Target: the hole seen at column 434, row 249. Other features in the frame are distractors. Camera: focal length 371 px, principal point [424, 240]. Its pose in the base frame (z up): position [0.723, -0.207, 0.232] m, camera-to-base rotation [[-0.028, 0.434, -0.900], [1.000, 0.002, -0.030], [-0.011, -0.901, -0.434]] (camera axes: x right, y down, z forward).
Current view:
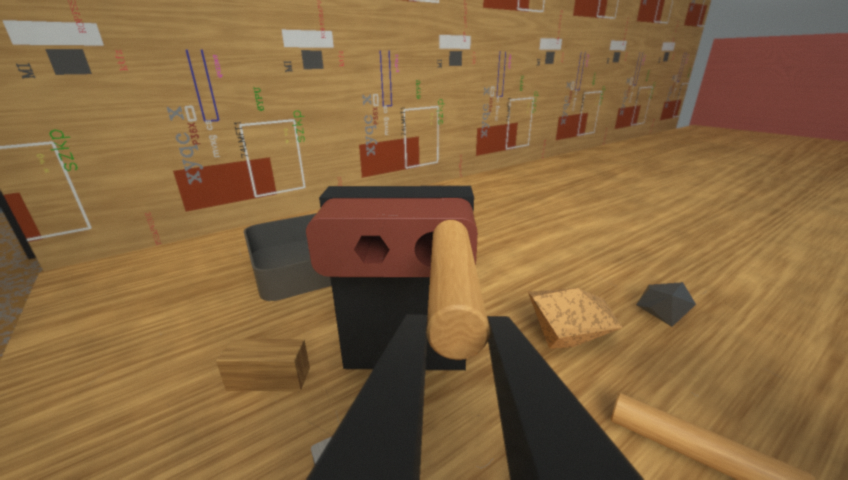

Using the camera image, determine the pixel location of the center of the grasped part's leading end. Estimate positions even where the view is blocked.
[450, 236]

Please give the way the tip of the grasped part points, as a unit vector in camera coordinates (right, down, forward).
[0.04, -0.32, 0.95]

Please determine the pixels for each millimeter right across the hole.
1.7

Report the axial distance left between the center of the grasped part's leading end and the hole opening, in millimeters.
1.3 mm

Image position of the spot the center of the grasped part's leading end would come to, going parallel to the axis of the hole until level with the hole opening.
[450, 235]

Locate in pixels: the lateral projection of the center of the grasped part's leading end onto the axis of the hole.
[434, 250]

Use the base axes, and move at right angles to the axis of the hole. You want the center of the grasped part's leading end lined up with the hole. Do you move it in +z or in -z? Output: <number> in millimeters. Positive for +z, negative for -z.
-9.4

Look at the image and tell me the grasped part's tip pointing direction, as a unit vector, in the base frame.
[-0.99, 0.01, -0.12]

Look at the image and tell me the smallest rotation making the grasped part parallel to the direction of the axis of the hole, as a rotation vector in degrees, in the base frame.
[0, 7, 1]

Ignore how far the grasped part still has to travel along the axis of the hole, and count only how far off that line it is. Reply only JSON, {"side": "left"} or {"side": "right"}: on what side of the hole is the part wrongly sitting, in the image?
{"side": "right"}

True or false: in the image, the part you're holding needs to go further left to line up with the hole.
True

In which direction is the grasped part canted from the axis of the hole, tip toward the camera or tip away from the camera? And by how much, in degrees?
Away, 7°

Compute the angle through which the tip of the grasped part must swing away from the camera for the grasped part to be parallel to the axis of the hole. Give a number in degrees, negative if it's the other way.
-7

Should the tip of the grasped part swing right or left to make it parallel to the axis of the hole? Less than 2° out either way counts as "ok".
ok

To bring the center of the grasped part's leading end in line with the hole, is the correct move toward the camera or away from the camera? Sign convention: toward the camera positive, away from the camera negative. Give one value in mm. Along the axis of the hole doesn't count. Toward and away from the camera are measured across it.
-9.0
